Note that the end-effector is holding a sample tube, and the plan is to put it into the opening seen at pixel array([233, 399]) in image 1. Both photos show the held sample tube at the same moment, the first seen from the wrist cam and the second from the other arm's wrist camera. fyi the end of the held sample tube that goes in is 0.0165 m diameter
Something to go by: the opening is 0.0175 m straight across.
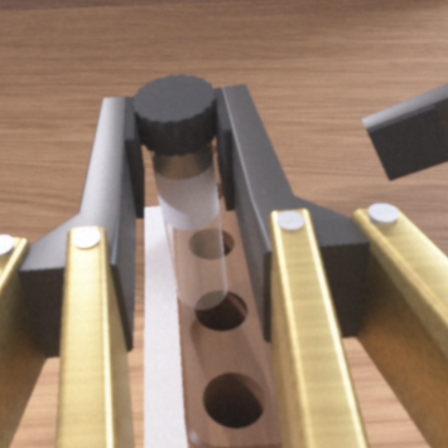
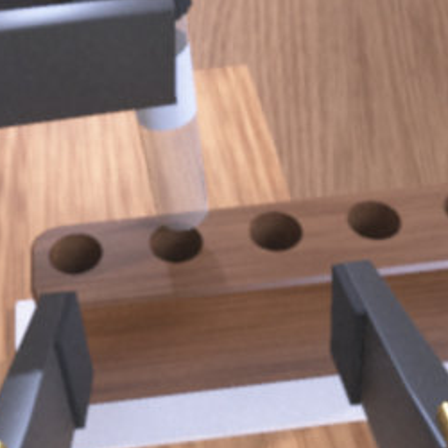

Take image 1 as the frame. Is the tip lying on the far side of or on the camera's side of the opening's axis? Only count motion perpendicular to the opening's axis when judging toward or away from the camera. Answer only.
Far side
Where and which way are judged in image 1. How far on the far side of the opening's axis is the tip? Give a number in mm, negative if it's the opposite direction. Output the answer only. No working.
35
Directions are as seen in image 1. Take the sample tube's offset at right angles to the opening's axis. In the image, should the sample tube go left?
No
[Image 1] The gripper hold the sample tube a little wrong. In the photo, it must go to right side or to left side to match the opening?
Right side
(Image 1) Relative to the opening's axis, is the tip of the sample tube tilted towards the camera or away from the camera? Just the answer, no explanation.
Away
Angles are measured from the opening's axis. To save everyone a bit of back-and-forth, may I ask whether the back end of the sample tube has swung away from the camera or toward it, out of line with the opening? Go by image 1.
Toward
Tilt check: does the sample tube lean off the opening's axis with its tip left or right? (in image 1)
Right
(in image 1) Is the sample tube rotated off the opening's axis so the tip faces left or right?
Right
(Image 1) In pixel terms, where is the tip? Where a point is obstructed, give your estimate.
(202,290)
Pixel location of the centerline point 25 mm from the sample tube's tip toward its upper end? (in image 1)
(194,239)
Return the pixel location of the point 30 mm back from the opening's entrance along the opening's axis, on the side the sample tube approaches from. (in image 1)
(230,328)
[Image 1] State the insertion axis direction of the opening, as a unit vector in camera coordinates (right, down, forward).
[0.12, 0.84, 0.53]
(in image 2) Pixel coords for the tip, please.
(182,213)
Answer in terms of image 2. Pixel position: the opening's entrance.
(75,253)
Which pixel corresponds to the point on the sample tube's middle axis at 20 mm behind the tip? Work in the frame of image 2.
(174,164)
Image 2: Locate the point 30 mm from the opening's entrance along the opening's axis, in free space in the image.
(60,183)
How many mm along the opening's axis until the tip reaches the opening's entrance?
7 mm
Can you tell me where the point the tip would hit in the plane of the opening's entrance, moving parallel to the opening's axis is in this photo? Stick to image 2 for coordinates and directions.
(182,228)
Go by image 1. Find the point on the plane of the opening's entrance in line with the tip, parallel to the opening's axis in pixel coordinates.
(203,304)
